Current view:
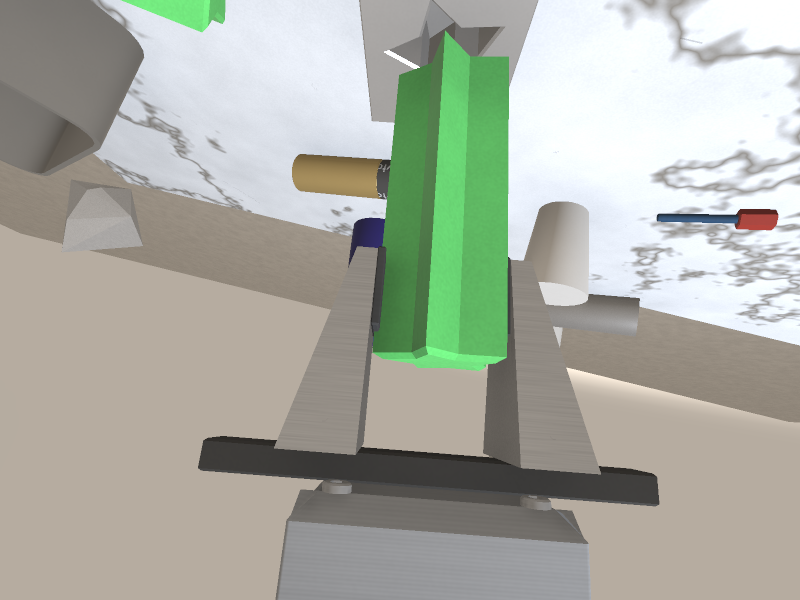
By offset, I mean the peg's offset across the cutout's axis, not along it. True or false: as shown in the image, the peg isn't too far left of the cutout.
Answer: True
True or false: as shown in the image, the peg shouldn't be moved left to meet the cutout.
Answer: False
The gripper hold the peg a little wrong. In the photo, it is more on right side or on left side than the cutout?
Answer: Right side
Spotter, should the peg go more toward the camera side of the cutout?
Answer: No
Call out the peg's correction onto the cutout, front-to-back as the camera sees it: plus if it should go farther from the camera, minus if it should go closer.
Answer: +3.8 mm
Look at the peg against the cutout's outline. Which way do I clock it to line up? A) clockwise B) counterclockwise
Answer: B
